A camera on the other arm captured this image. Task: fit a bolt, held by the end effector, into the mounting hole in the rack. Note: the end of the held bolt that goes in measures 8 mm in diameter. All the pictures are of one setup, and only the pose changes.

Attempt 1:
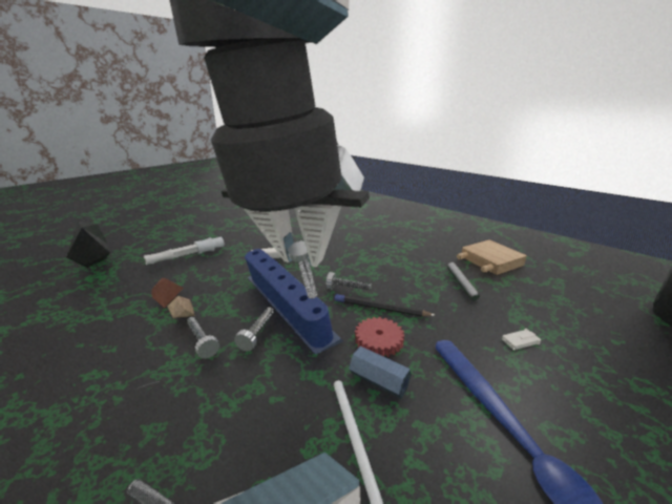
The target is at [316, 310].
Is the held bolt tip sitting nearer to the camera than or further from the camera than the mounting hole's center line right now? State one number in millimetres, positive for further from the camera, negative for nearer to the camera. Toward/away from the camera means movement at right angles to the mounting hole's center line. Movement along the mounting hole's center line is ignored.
-1.3

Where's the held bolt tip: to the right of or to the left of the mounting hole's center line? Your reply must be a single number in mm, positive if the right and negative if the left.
-0.8
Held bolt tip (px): [312, 295]
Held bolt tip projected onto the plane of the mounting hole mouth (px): [316, 311]

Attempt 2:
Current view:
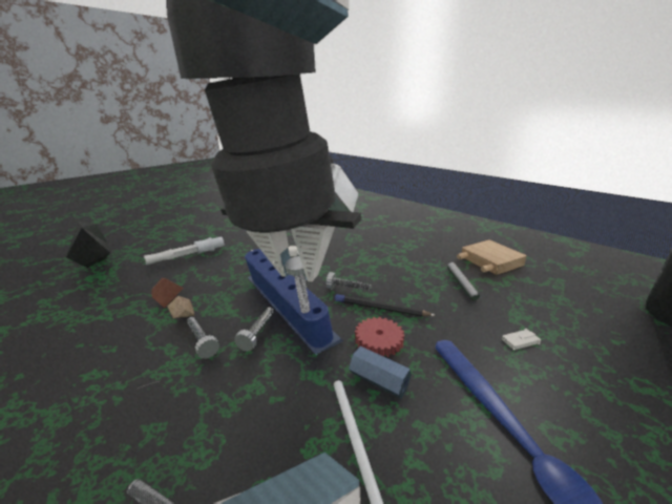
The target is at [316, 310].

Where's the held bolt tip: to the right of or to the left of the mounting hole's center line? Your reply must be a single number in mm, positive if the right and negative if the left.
-9.6
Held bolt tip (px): [305, 309]
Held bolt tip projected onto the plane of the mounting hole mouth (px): [306, 312]

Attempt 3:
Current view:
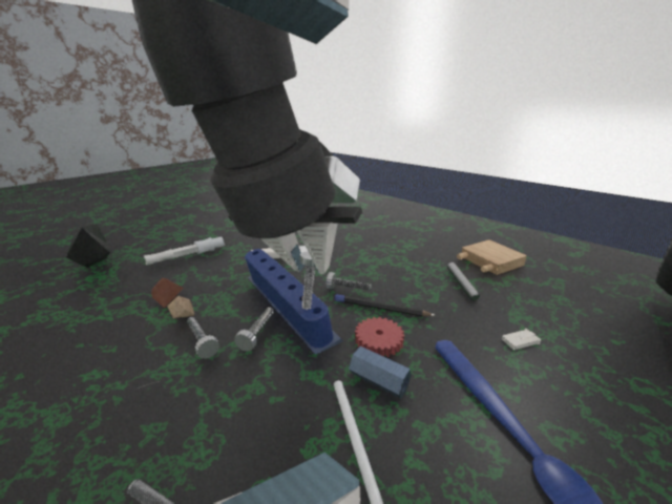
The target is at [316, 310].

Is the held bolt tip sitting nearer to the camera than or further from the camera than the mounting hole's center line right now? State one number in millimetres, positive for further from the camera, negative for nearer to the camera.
6.4

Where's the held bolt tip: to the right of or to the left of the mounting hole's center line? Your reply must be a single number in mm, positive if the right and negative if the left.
-8.3
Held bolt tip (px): [306, 307]
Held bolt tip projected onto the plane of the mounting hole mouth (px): [306, 308]
